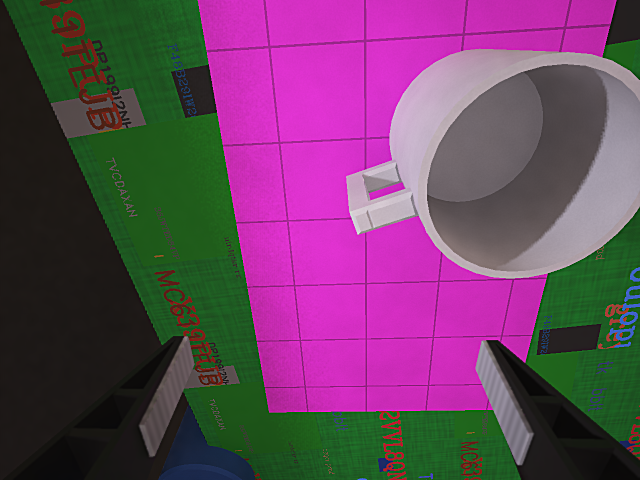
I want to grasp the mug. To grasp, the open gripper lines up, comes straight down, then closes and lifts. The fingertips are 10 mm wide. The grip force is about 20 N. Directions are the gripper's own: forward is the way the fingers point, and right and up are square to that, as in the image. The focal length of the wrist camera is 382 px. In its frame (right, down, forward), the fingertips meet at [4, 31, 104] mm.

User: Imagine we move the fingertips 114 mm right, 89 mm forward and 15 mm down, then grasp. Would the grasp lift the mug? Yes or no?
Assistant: No
